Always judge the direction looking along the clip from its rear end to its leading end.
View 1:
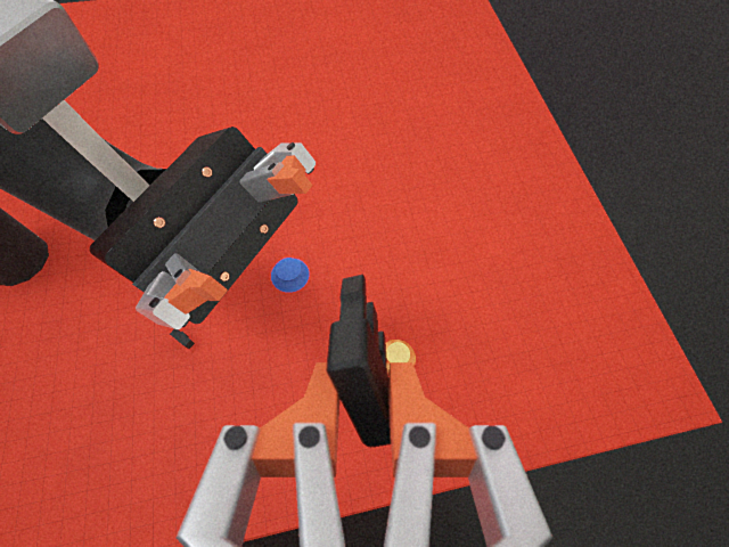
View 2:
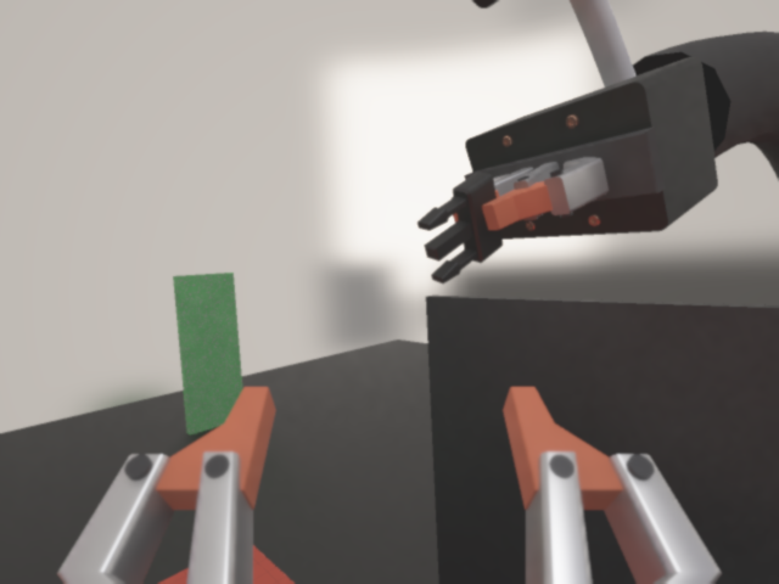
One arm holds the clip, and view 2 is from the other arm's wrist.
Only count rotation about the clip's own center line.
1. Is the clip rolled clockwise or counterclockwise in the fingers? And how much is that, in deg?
counterclockwise, 16°

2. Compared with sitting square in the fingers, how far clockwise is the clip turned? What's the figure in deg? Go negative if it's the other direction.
-16
